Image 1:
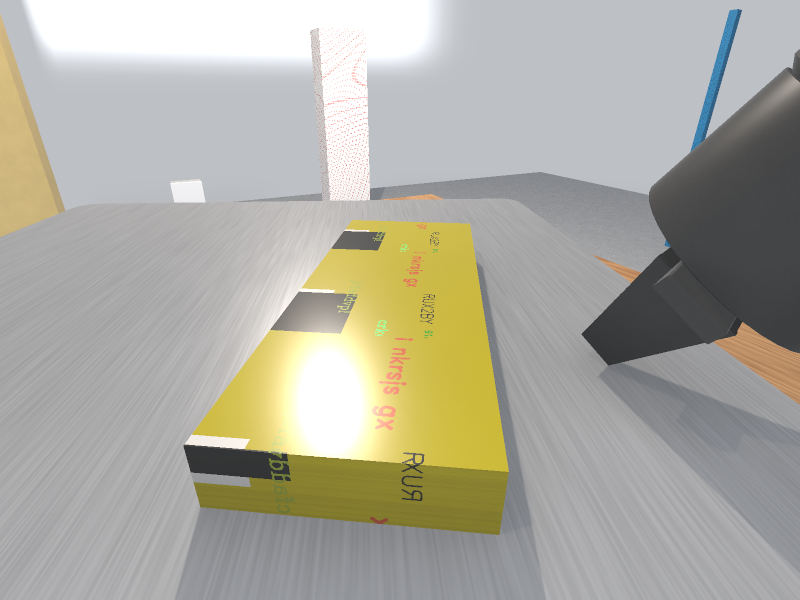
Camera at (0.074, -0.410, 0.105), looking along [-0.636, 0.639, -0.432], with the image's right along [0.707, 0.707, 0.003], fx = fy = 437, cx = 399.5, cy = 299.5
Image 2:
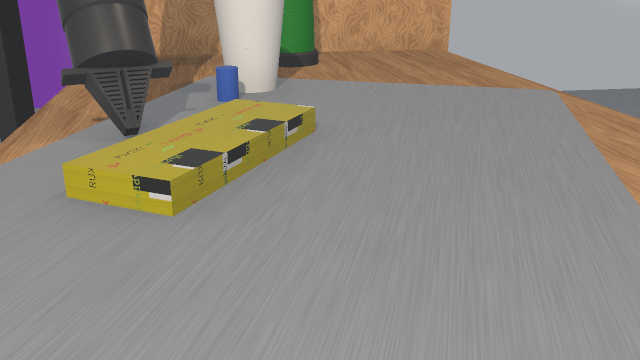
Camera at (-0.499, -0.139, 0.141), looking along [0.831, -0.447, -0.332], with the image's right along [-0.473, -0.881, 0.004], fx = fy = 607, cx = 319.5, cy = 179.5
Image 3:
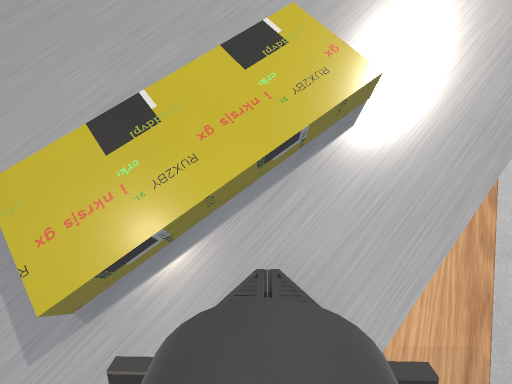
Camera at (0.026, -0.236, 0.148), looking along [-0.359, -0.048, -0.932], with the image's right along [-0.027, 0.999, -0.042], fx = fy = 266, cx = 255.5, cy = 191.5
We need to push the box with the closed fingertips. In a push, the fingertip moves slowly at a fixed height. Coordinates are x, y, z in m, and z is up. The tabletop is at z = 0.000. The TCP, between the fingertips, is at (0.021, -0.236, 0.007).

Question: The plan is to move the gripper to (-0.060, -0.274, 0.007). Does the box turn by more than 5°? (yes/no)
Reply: no

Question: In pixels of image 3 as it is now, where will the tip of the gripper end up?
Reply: (206, 143)

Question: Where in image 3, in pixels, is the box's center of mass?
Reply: (198, 135)

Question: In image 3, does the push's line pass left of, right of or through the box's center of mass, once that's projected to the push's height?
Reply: Through it

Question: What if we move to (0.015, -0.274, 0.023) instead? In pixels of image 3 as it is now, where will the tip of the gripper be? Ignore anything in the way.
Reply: (185, 266)

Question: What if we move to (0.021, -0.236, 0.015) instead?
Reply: (267, 283)
